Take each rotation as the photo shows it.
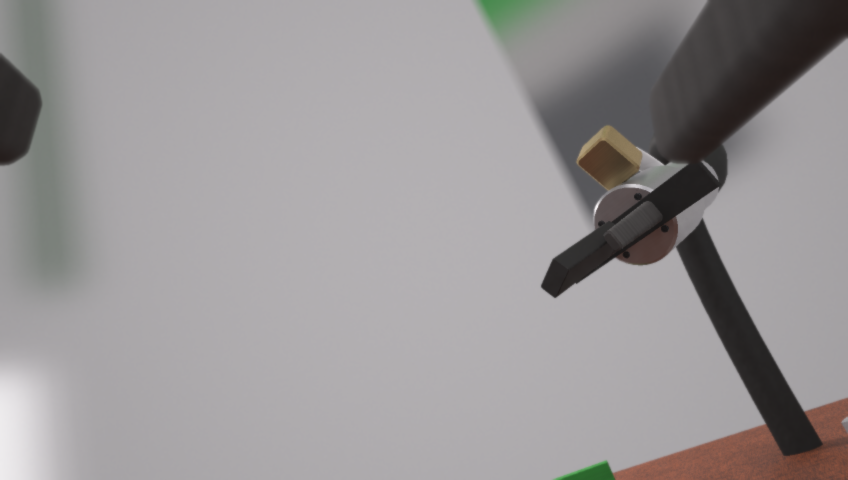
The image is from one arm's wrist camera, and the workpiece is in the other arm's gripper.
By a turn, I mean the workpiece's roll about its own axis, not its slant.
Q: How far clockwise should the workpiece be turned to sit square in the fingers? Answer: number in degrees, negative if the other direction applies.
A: 22
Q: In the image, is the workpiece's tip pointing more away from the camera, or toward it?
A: Toward
